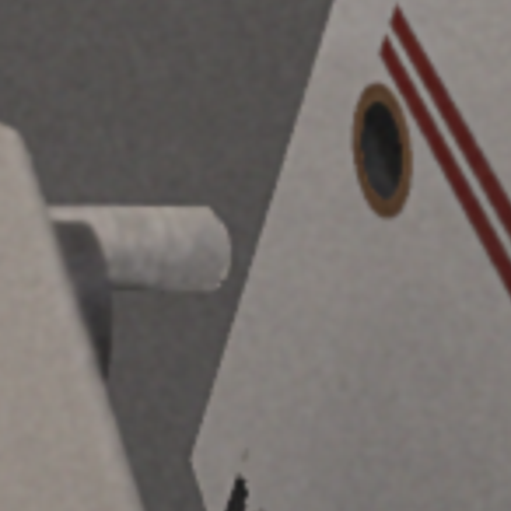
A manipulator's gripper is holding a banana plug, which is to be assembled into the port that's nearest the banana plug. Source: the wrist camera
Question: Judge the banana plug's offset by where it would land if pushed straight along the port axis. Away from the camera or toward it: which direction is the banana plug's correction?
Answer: Toward the camera.
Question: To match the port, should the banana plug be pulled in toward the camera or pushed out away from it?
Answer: Pulled in
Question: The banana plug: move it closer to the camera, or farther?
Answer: Closer
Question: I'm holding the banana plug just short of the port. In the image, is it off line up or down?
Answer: down
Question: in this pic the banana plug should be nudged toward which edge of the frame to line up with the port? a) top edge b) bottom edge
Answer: a
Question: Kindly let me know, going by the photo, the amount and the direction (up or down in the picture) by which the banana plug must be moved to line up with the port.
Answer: Up, 4.8 mm
